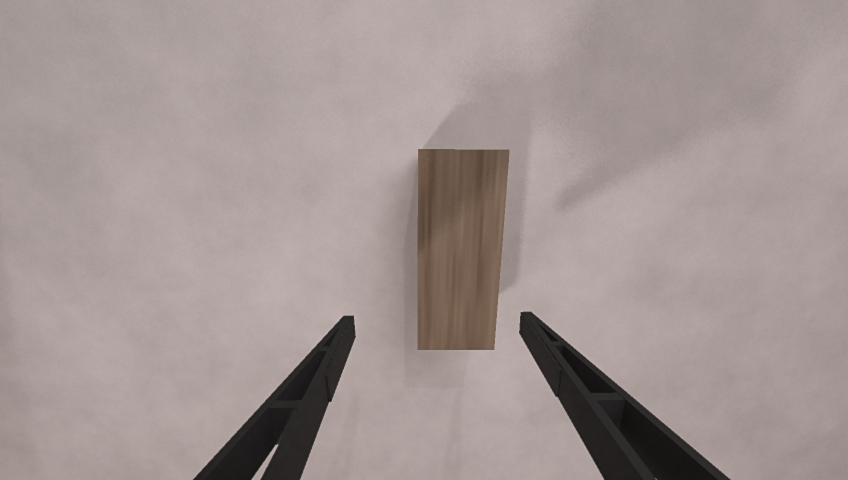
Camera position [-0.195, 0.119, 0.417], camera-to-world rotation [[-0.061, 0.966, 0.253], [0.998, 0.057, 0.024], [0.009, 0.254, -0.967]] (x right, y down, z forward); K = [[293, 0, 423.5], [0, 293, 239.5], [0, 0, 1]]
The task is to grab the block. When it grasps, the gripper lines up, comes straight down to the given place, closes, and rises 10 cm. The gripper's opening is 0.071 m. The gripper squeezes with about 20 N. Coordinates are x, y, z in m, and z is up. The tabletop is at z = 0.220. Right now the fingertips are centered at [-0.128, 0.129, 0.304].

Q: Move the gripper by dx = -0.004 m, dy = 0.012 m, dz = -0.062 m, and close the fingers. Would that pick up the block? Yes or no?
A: Yes
